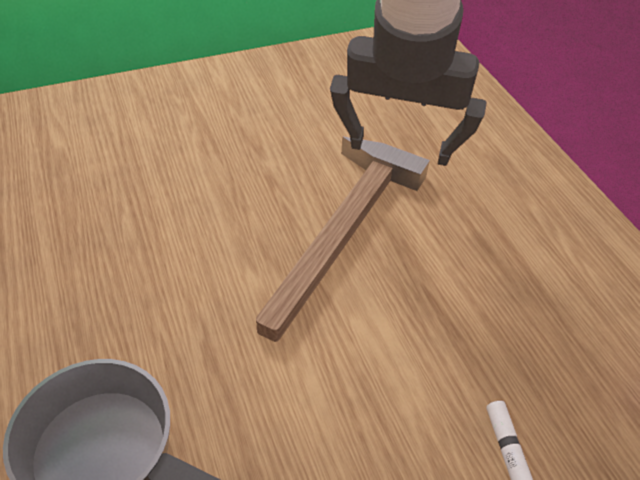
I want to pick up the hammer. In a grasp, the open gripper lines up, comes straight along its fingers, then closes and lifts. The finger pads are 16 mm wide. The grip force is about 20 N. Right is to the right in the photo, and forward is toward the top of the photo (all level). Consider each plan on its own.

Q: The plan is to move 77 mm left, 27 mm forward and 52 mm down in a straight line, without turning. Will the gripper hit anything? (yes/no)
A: yes

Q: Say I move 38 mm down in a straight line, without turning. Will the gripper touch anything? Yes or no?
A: No

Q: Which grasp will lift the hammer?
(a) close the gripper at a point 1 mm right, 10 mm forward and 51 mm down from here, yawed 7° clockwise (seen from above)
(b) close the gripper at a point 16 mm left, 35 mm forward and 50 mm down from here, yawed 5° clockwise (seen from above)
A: (a)
